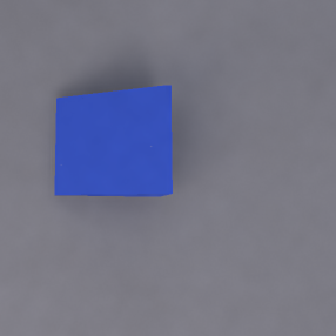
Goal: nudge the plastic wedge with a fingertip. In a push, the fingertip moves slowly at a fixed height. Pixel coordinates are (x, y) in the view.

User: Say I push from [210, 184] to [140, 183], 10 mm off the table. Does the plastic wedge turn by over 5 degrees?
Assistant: Yes.
